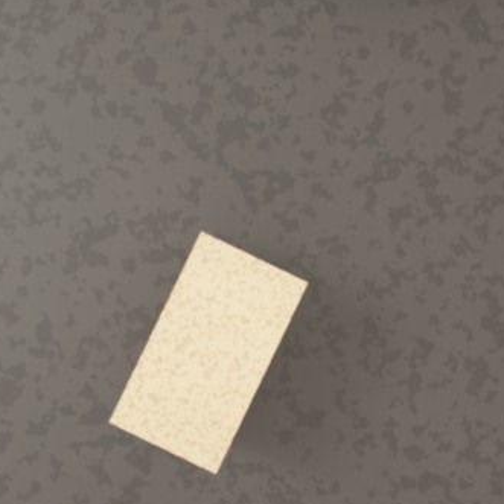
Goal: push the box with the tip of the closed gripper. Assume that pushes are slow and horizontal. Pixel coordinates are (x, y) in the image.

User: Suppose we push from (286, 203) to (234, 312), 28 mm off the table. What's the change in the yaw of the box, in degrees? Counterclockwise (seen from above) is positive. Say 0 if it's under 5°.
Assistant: 0
